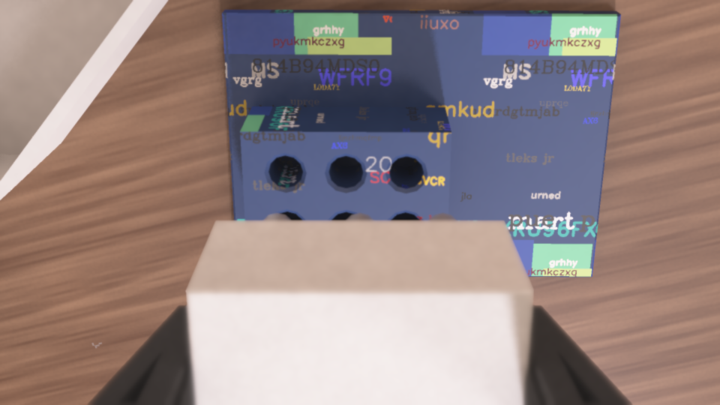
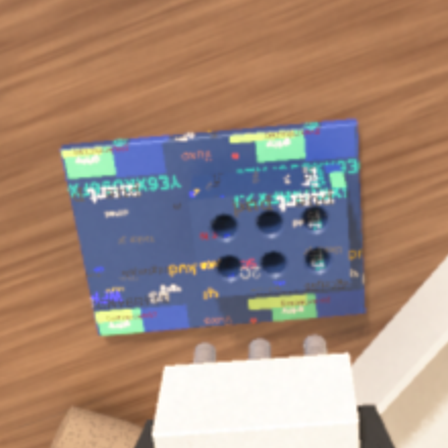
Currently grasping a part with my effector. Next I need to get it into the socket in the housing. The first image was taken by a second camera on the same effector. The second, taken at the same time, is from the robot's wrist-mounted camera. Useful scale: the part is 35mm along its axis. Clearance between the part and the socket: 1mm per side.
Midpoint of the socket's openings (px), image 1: [346, 201]
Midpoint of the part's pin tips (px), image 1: [360, 266]
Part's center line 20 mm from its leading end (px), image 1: [360, 330]
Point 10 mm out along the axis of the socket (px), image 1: [344, 221]
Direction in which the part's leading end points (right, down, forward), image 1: [0.00, -0.34, 0.94]
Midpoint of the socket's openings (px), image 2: [271, 244]
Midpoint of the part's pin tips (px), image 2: [262, 370]
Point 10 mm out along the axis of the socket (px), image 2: [272, 260]
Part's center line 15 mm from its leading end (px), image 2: [261, 413]
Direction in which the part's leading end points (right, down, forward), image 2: [-0.01, -0.48, 0.88]
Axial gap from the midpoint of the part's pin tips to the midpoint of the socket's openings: 0.0469 m
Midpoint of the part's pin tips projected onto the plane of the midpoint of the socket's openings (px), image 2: [260, 274]
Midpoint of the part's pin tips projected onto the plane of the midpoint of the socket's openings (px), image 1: [364, 160]
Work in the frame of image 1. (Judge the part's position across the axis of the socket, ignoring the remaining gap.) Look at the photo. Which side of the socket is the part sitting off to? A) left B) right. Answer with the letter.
B
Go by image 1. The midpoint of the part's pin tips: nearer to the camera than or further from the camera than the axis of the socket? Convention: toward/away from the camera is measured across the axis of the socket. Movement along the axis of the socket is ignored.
Nearer
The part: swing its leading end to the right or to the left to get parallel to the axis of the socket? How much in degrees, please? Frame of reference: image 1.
1 degree right
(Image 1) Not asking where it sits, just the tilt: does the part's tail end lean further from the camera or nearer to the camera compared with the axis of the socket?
Nearer
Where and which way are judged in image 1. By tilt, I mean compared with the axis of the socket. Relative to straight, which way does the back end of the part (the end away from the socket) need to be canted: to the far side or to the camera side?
Far side
